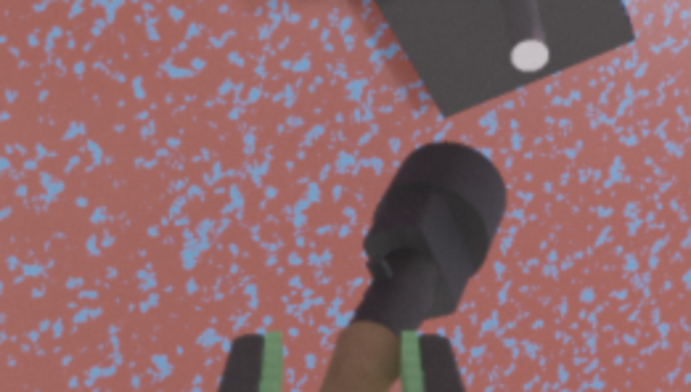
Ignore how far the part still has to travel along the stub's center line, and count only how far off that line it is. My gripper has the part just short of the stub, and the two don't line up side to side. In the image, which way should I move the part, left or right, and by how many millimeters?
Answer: Right, 14.8 mm
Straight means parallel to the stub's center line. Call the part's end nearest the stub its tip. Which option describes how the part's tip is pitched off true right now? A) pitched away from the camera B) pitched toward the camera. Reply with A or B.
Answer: A
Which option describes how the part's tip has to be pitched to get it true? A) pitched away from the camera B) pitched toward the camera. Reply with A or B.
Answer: B
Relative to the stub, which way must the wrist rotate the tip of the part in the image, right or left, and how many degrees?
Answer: Left, 16 degrees
